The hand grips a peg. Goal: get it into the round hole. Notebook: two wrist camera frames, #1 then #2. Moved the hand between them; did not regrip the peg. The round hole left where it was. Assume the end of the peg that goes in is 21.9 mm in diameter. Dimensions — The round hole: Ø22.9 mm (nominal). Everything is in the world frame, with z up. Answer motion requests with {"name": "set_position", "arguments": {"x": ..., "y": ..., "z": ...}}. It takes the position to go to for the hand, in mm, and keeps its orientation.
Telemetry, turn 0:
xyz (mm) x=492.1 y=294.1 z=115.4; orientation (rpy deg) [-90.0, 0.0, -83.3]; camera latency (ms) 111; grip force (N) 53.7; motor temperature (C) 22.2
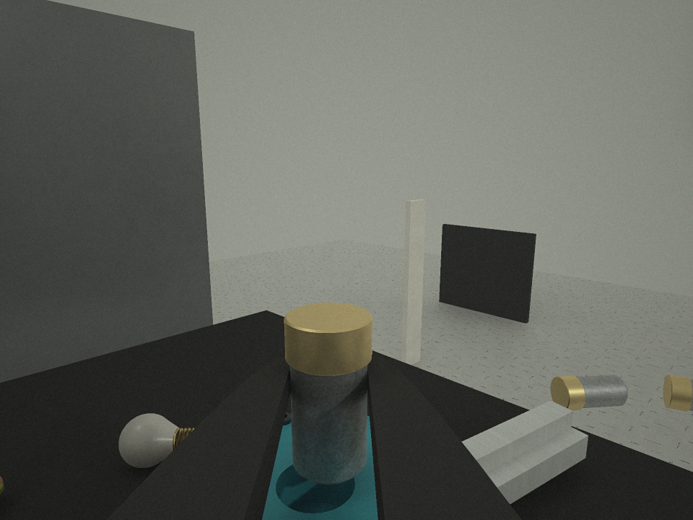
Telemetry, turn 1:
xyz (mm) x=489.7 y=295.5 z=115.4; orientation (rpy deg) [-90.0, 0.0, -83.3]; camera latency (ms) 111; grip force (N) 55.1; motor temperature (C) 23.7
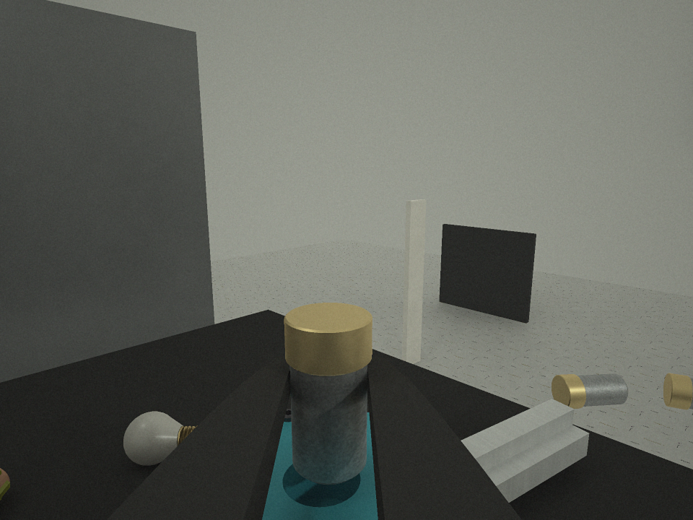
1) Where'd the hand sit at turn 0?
x=492.1 y=294.1 z=115.4
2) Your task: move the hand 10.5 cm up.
{"name": "set_position", "arguments": {"x": 489.7, "y": 295.5, "z": 220.4}}
